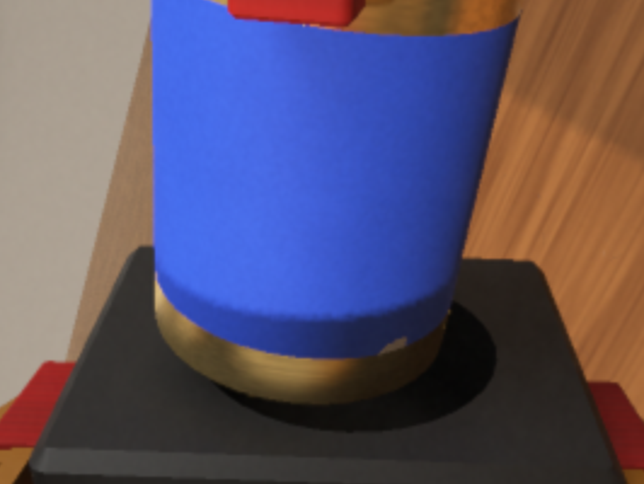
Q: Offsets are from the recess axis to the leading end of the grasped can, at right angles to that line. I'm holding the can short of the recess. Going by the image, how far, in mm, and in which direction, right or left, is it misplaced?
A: 8 mm, left
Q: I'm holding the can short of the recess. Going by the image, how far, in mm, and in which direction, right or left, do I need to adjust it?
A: 8 mm, right
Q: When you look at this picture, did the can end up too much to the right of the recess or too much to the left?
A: left
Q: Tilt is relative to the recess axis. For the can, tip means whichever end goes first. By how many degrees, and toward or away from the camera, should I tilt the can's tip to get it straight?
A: 4 degrees, toward the camera.
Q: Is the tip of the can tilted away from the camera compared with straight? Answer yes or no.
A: yes
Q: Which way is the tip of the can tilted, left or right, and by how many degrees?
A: Left, 5 degrees
